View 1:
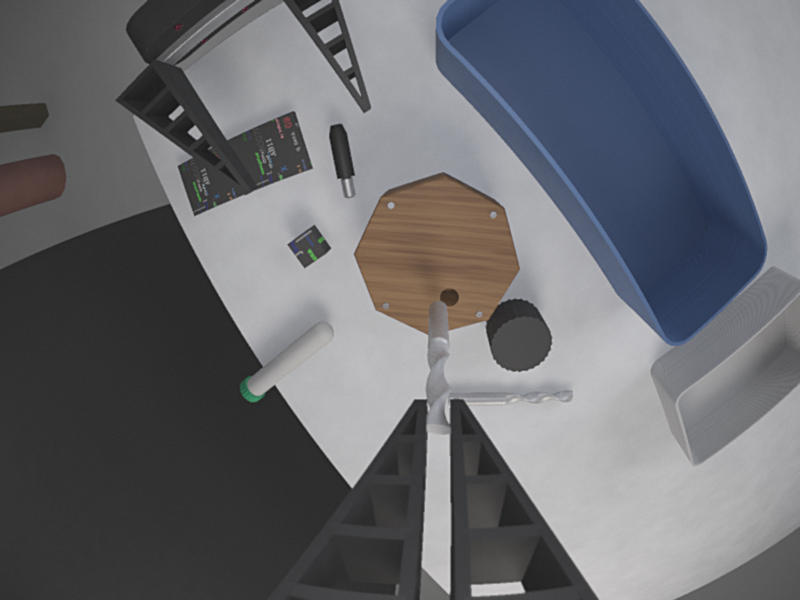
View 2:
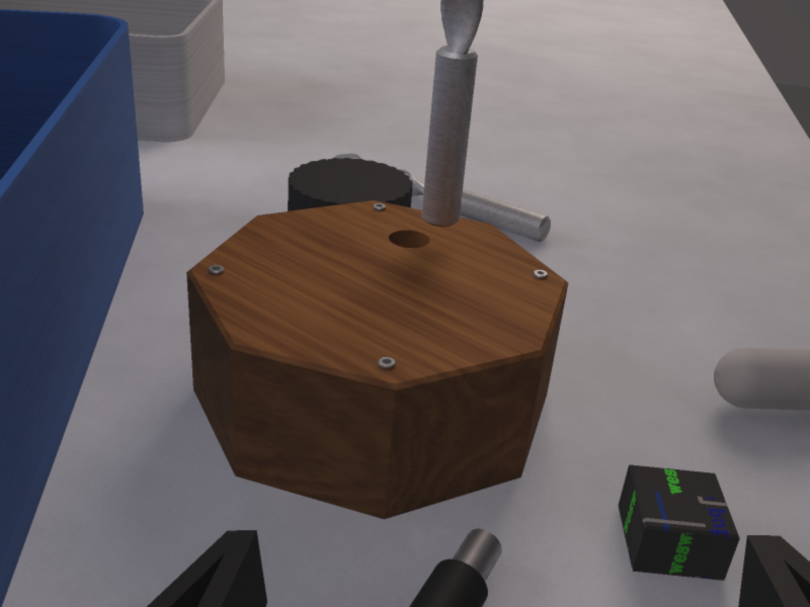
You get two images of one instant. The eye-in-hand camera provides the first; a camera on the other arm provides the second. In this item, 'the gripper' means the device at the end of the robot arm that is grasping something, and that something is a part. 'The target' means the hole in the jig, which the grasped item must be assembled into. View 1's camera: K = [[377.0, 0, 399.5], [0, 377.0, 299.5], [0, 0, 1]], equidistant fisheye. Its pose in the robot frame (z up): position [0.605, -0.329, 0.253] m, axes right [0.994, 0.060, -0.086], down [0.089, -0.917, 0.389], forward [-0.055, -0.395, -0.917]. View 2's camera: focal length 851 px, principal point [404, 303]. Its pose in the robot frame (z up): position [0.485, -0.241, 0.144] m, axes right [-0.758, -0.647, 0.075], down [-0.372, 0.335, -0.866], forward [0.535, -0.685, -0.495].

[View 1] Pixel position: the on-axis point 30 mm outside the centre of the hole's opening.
[451, 318]
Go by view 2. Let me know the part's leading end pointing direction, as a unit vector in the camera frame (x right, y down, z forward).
[-0.07, 0.86, 0.50]
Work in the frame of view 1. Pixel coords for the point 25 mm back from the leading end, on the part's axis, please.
[438, 327]
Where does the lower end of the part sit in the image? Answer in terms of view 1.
[438, 308]
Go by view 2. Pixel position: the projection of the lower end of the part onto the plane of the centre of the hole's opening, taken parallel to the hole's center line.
[438, 241]
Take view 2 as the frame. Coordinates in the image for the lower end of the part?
[440, 220]
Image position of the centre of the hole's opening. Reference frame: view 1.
[449, 297]
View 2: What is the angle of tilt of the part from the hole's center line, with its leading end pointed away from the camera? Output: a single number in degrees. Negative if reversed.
0
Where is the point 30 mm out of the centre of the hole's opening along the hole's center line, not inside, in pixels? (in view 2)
[417, 139]
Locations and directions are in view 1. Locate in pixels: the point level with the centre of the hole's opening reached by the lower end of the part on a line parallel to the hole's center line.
[438, 304]
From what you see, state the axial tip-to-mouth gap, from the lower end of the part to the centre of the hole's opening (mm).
6.6
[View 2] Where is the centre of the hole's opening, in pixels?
[409, 238]
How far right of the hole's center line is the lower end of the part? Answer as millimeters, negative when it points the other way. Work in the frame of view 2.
8.3
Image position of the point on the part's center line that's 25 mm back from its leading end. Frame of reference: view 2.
[448, 136]
